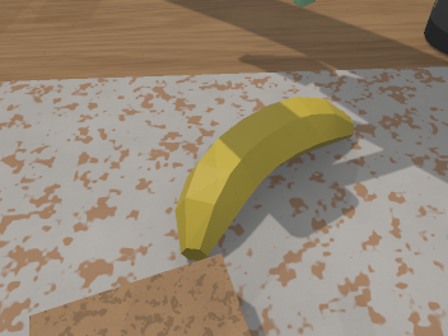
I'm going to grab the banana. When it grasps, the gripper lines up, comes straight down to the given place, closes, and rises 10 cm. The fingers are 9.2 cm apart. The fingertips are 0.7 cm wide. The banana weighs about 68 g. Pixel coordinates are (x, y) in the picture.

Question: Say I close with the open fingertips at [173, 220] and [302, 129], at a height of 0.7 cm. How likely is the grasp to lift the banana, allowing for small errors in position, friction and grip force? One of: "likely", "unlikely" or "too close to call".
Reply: unlikely
